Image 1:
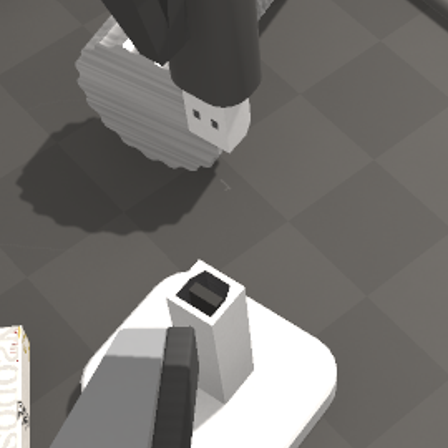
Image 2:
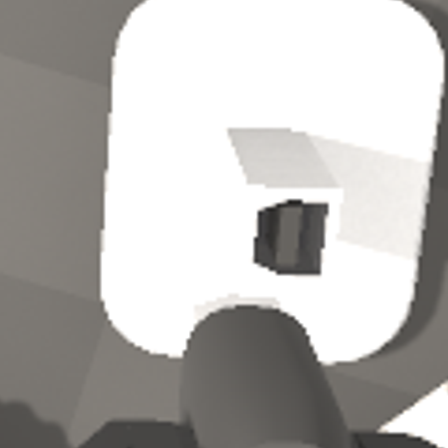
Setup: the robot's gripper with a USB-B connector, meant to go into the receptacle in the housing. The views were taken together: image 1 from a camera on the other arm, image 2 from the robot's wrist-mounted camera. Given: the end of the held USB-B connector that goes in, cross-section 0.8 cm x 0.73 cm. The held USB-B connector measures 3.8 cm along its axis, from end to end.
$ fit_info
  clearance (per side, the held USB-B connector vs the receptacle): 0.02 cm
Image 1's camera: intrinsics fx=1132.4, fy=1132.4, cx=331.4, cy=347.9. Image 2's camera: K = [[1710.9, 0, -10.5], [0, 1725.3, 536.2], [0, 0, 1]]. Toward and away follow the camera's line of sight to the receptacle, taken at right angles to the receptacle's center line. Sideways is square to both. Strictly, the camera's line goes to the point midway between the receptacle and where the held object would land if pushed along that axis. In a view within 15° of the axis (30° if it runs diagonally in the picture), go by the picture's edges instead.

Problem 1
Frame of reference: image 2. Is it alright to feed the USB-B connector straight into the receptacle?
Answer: No. Move the USB-B connector 0.85 cm right and 0.44 cm away from the camera. Then push it straight in.
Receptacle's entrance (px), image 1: (205, 292)
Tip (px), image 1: (223, 128)
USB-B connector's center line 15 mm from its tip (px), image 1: (214, 62)
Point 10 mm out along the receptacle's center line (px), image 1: (200, 262)
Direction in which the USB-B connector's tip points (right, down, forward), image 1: [0.00, 0.48, 0.88]
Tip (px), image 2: (231, 337)
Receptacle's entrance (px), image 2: (289, 238)
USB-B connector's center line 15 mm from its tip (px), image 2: (248, 395)
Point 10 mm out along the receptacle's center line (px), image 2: (300, 262)
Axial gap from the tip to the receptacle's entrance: 3.76 cm
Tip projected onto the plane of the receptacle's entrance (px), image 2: (202, 230)
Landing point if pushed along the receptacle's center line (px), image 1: (238, 257)

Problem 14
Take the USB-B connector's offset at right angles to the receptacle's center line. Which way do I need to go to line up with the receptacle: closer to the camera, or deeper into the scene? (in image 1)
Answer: Closer to the camera.

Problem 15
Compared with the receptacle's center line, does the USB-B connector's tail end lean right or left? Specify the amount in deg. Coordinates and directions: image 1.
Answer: 0.6° left
